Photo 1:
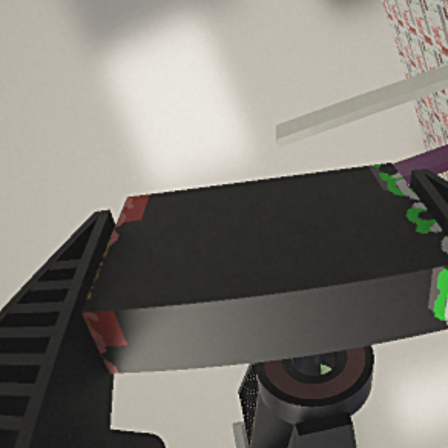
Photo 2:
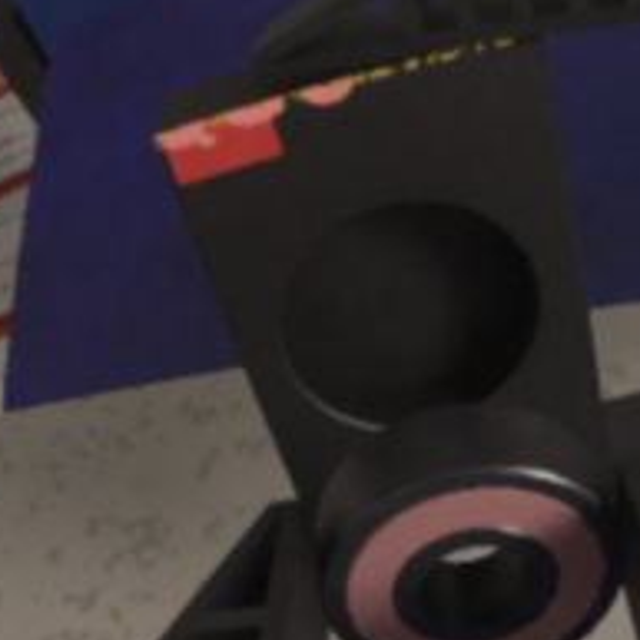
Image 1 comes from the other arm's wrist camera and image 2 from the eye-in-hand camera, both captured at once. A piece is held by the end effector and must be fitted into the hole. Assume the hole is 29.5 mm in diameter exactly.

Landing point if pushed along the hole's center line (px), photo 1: (309, 283)
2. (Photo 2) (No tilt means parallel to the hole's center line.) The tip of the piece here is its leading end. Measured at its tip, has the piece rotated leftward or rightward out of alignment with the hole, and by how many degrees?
Rightward, 3°
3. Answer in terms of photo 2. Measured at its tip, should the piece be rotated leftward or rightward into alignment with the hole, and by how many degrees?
Leftward, 3°
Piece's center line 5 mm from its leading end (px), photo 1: (314, 370)
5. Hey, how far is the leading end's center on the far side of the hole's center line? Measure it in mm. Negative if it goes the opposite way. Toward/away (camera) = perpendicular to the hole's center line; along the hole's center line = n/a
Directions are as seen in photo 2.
+9.3
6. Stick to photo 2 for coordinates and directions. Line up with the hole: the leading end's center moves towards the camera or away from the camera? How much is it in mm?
Towards, 9.3 mm
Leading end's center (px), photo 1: (314, 357)
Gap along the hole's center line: 23.6 mm
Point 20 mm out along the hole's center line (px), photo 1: (274, 354)
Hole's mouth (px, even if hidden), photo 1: (264, 291)
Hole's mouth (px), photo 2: (412, 323)
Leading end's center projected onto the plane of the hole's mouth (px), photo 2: (426, 389)
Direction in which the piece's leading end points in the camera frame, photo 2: [-0.15, -0.61, 0.78]
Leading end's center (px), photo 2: (462, 521)
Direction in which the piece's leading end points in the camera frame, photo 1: [-0.10, -0.88, -0.47]
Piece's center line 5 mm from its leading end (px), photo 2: (469, 556)
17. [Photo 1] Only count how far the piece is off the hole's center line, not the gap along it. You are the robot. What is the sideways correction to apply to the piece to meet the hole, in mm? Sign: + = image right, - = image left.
-9.3 mm
